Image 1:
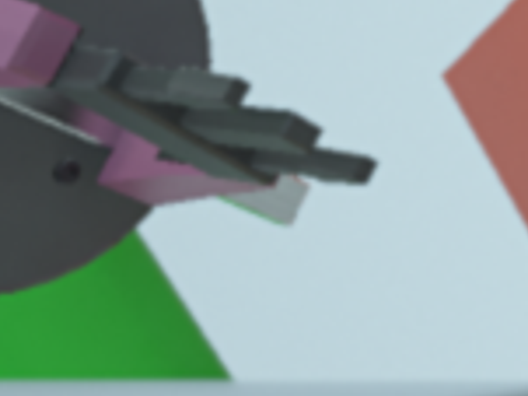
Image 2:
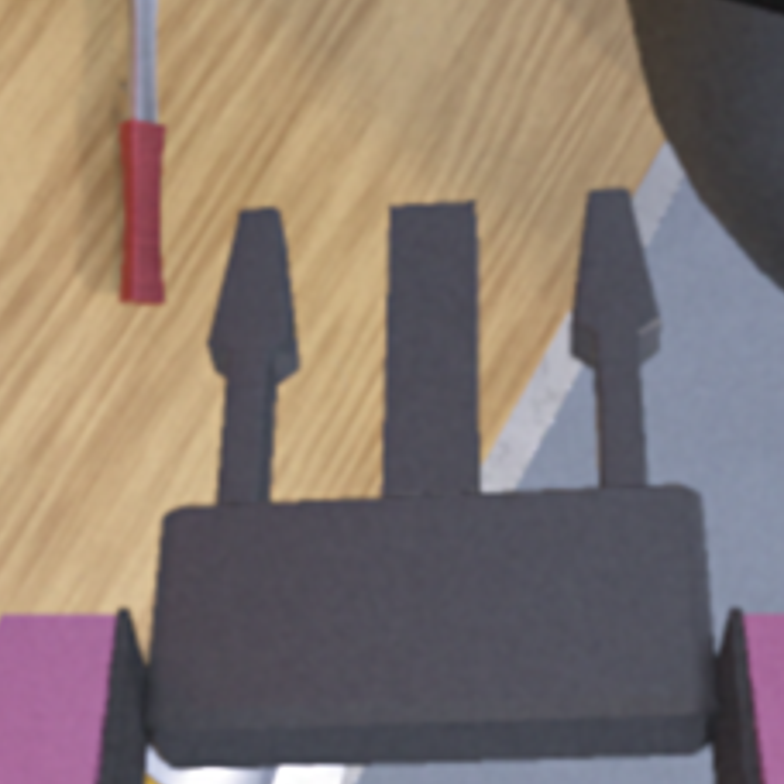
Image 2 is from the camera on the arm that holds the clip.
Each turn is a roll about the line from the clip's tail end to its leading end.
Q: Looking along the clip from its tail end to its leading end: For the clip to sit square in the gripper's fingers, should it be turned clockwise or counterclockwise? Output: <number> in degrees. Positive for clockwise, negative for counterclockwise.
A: 5
